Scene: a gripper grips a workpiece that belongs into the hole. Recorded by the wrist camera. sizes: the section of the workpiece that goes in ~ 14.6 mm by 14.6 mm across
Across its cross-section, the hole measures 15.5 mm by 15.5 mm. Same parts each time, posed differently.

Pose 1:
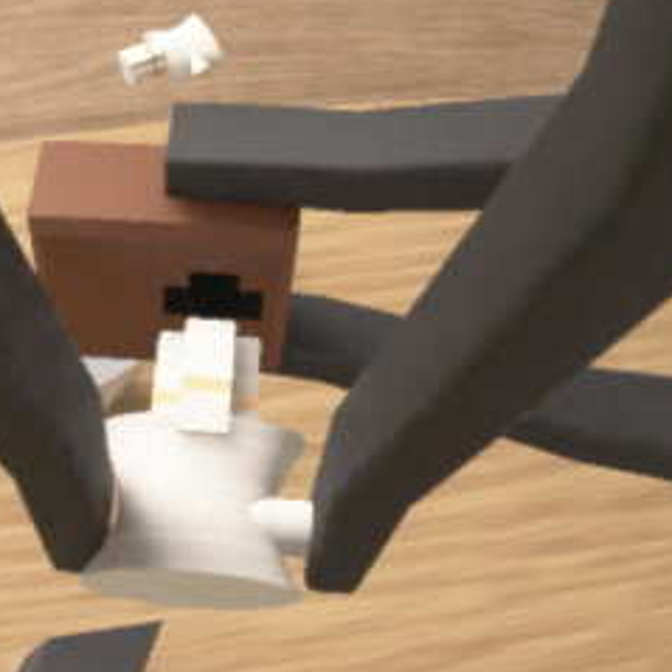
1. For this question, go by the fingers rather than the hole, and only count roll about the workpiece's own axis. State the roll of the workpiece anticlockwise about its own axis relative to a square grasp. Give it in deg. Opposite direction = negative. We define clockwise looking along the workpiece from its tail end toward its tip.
0
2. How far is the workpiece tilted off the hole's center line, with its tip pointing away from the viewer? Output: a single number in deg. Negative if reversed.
0
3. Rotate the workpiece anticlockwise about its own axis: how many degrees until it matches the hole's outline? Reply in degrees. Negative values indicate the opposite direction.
0
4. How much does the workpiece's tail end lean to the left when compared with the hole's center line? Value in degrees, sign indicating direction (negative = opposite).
0
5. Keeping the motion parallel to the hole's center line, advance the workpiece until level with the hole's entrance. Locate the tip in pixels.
[212, 303]
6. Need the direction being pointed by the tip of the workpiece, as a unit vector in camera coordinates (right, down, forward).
[0.10, -0.90, 0.43]
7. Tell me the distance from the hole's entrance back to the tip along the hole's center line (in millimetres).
8 mm

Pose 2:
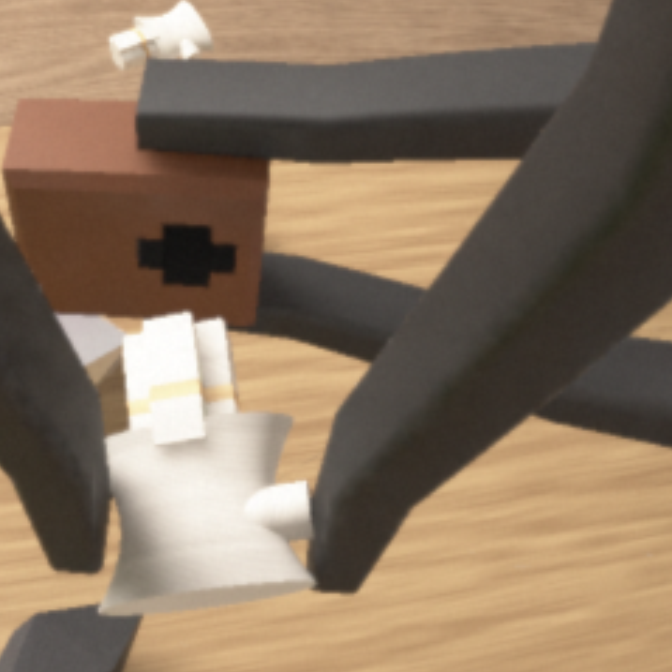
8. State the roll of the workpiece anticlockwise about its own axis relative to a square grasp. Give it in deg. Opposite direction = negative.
12
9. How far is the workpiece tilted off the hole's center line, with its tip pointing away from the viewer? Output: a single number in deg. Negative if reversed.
-9
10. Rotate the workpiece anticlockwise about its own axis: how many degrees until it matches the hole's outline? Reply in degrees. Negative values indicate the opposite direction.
-13
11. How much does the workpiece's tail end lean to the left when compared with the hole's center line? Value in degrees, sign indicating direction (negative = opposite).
-11
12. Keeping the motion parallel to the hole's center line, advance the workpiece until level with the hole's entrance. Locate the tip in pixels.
[185, 248]
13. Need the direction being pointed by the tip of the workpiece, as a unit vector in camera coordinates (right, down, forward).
[-0.09, -0.96, 0.28]
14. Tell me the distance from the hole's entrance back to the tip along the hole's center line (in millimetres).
17 mm
